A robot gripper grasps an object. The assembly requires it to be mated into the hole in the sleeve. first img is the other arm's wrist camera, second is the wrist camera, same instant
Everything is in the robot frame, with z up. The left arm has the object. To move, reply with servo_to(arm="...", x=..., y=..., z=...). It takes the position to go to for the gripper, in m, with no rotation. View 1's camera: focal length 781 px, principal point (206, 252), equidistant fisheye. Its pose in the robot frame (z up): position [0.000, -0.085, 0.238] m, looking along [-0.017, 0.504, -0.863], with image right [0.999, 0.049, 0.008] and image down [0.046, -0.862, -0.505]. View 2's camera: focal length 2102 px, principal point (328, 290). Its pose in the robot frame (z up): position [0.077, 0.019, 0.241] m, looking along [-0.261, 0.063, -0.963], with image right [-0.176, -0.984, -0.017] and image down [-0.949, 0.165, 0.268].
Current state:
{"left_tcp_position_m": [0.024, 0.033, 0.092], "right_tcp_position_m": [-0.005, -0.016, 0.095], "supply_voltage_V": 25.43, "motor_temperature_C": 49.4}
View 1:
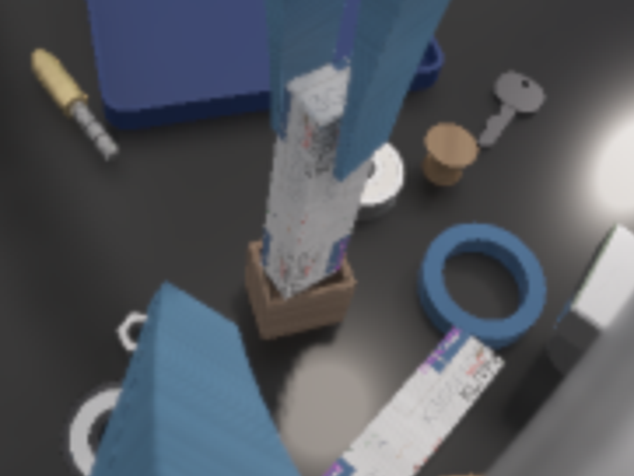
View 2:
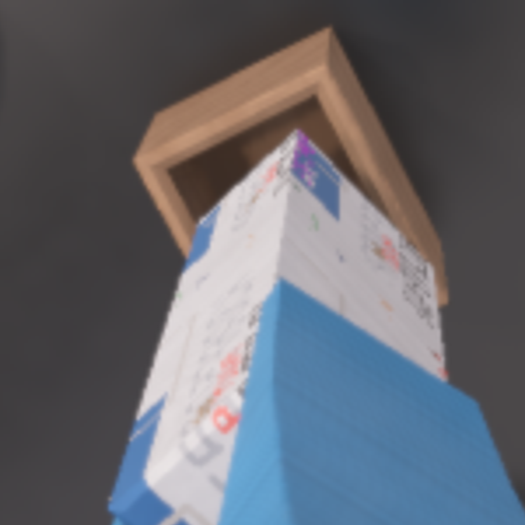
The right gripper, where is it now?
[-0.005, -0.016, 0.095]

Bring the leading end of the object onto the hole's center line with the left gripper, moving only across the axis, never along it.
servo_to(arm="left", x=0.025, y=0.035, z=0.092)
